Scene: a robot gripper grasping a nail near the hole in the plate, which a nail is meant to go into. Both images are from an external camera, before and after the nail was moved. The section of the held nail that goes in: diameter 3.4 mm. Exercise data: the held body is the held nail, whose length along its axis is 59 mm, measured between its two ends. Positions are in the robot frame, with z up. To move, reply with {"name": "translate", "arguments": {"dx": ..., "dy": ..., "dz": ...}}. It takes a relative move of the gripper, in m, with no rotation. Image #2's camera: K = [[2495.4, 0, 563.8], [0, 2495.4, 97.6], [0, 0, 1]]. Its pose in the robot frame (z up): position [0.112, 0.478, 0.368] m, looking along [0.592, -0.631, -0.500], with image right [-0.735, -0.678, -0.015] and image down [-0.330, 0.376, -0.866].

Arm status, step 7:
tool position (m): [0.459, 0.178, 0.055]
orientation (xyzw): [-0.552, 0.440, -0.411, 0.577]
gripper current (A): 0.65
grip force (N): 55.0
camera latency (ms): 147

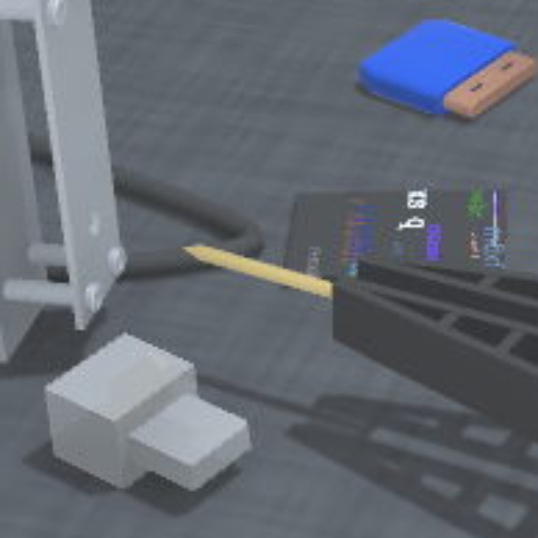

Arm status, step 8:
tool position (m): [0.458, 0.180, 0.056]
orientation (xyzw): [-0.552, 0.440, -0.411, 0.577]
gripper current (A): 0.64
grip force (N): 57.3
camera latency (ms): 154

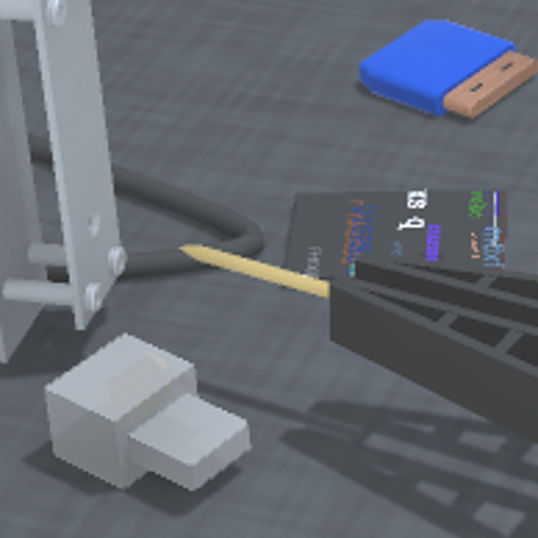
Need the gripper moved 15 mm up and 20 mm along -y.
{"name": "translate", "arguments": {"dx": 0.000, "dy": -0.020, "dz": 0.015}}
